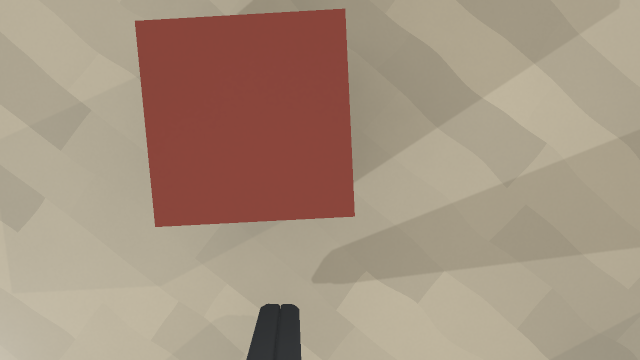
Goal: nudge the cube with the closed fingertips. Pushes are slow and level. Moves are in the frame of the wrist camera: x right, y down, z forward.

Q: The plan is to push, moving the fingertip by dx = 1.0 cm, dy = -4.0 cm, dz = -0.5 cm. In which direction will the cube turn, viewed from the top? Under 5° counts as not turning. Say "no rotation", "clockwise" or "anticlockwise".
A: anticlockwise
